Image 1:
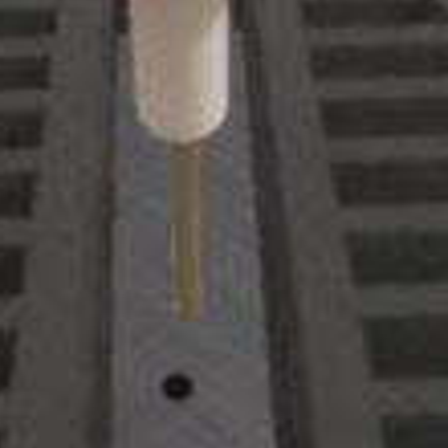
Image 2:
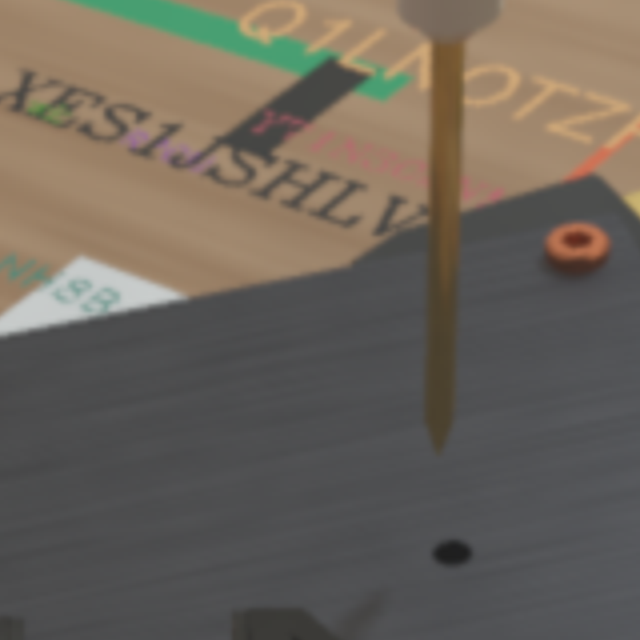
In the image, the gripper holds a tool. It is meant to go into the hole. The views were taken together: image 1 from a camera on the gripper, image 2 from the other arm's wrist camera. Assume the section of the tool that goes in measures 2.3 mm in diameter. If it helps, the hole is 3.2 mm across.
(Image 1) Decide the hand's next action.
Tilt the tool's tail end 3.6° farther from the camera, pivoting on its tip. Move the tool 0.11 cm left and 0.19 cm closer to the camera. Then push it straight in.
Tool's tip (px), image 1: (189, 326)
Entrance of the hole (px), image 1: (177, 386)
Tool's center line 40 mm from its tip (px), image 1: (181, 98)
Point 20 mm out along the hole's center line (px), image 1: (177, 277)
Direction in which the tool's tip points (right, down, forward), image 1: [0.02, 0.59, 0.81]
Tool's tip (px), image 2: (438, 454)
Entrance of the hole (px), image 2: (452, 553)
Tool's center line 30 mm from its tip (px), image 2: (446, 122)
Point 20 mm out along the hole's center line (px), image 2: (447, 341)
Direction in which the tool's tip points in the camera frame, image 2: [0.05, 0.69, 0.72]
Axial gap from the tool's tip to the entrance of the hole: 0.82 cm
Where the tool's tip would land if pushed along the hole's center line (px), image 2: (440, 537)
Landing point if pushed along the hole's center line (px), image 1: (188, 369)
